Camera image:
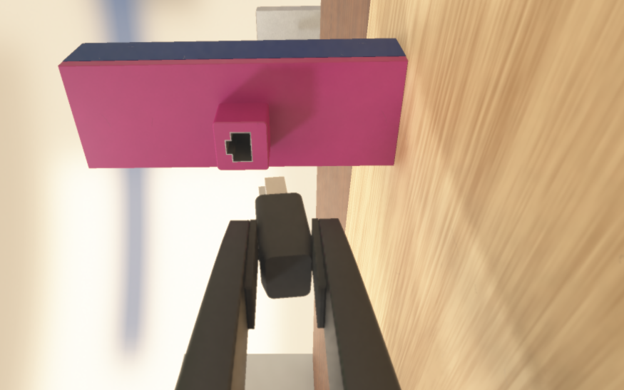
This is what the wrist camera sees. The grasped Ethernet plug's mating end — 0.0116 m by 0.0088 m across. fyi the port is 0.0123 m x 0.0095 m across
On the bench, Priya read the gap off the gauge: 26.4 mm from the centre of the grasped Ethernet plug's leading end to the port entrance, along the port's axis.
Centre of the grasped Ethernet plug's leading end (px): (274, 191)
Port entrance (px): (241, 147)
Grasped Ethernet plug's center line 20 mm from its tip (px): (280, 226)
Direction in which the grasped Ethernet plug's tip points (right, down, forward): [-0.10, -0.57, 0.82]
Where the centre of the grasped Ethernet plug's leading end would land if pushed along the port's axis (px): (276, 152)
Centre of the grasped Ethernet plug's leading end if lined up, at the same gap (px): (234, 185)
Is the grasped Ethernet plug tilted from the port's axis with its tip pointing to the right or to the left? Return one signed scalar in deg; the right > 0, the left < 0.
-6
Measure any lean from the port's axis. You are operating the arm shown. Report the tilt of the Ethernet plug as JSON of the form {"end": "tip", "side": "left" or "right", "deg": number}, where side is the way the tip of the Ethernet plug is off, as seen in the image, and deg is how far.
{"end": "tip", "side": "left", "deg": 6}
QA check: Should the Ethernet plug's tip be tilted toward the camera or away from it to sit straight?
The tip should be tilted 2° toward the camera.
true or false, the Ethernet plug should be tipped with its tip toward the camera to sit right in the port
true
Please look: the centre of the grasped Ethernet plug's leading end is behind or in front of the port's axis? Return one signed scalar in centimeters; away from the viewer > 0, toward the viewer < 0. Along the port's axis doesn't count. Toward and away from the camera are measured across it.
0.05
